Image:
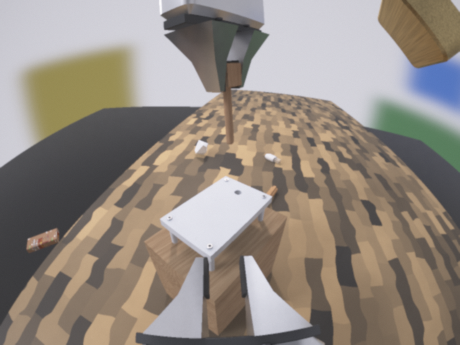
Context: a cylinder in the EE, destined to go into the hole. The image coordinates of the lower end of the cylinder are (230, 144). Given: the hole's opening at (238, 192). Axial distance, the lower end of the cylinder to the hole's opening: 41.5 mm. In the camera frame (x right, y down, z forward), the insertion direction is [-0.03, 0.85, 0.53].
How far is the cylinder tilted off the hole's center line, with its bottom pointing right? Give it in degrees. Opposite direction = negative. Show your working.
Bottom at (230, 144)
50 mm back along its center line: (226, 81)
If it were straight, that would be at (232, 81)
The difference has a component of 6.0 px left
At about 1.37 px/mm, that's 6.0 / 1.37 = 4.4 mm
Its upper end leans asin(4.4 / 50) = 5° that way, so its bottom points right
Answer: 5
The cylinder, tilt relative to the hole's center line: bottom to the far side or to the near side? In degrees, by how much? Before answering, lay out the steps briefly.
If it were straight, the cylinder would be seen about 67° from end-on
It's seen about 69° from end-on
Its upper end leans 69 - 67 = 2° to the far side, so its bottom points to the near side
Answer: Near side, 2°
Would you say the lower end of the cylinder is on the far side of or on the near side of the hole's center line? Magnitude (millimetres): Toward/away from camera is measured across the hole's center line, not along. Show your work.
Bottom at (230, 144), hole at (238, 192)
Gap along the axis ≈ 41.5 mm
Pushed straight in, it lands at (229, 186)
Its miss has a component of 5.5 px to the far side
Scale that way ≈ 0.66 px/mm
Offset = 5.5 / 0.66 = 8.3 mm
Answer: Far side, 8.3 mm
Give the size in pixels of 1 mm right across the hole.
1.1
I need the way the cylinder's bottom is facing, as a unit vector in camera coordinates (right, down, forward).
[0.05, 0.87, 0.50]
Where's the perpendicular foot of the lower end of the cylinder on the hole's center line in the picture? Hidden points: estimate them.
(240, 148)
